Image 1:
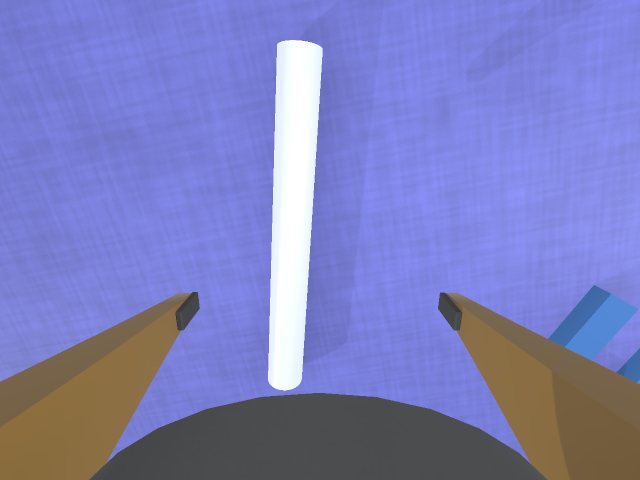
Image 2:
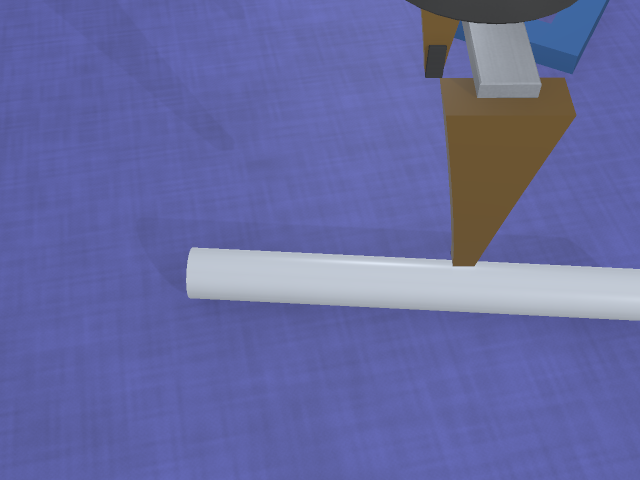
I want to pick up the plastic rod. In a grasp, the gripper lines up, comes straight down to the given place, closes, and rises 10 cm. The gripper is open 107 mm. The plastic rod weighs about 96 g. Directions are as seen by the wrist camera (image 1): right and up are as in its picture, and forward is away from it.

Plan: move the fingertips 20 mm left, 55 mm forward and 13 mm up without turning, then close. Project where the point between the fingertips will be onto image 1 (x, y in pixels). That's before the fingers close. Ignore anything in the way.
[286, 262]

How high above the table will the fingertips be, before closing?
25 mm

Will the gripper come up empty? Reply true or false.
true

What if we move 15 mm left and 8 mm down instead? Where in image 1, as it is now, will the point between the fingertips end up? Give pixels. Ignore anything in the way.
[286, 318]

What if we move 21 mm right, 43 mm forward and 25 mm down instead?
[355, 329]

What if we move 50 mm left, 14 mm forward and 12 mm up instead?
[217, 270]

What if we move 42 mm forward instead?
[319, 286]

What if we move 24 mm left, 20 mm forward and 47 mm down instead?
[273, 385]

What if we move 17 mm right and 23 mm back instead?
[363, 312]

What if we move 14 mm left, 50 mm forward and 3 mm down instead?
[296, 289]
